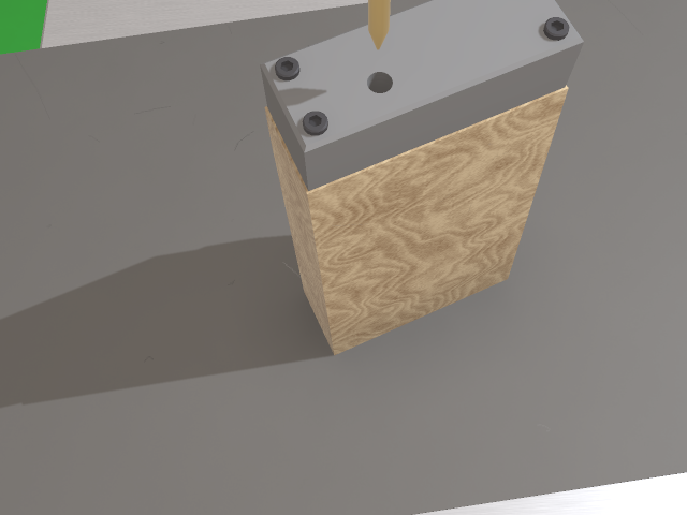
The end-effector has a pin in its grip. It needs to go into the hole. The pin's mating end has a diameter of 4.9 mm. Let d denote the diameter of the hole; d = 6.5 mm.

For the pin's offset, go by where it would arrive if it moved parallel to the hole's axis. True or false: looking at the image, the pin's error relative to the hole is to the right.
False
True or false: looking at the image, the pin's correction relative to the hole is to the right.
True
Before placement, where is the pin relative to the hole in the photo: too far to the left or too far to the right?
It's too far to the left.
